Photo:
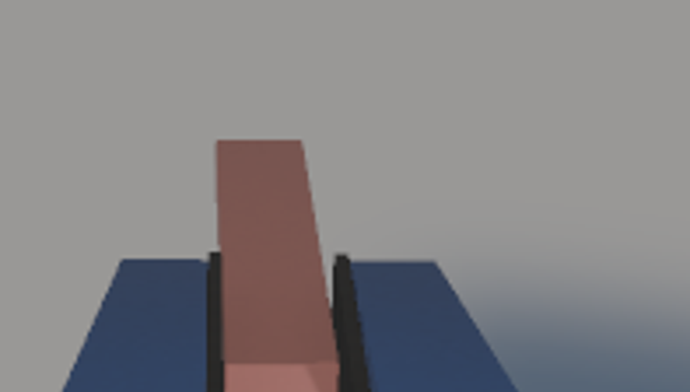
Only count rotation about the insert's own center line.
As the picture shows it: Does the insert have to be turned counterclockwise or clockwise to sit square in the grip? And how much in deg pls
0 degrees
